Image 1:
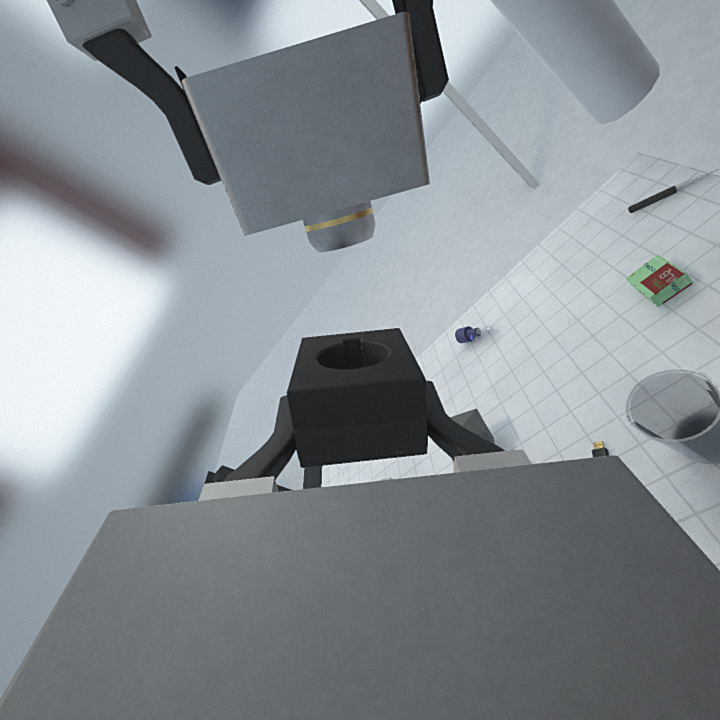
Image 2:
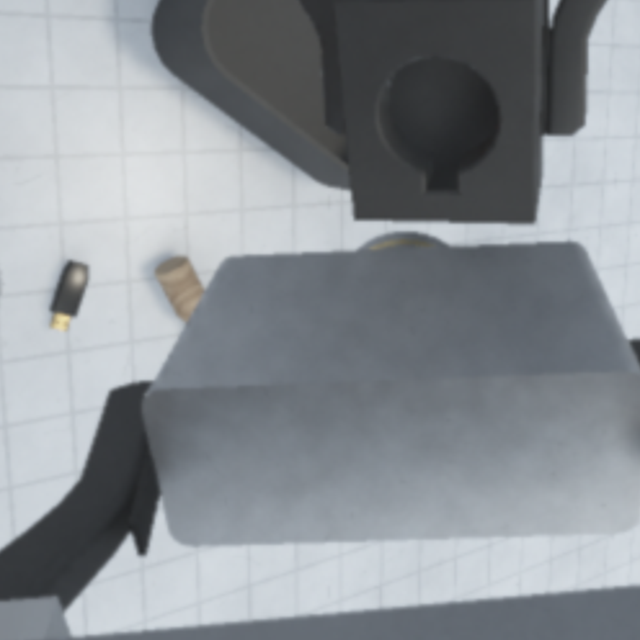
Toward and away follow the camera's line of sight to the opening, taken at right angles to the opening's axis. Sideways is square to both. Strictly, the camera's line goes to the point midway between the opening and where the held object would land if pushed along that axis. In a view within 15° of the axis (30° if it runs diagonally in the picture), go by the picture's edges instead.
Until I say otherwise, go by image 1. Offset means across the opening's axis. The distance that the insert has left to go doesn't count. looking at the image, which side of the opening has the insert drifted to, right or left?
right

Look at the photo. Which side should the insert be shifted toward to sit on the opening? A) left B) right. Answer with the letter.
A

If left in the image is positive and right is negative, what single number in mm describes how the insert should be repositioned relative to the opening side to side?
+1.0 mm

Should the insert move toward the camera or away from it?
toward

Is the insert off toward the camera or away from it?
away

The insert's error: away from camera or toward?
Away from the camera.

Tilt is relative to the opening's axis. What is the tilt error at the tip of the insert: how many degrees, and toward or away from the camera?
2° away from the camera

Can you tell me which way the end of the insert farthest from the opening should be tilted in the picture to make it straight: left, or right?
Right

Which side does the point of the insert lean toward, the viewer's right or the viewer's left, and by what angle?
The viewer's right, 9°

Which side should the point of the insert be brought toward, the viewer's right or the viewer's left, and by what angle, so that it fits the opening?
The viewer's left, 9°
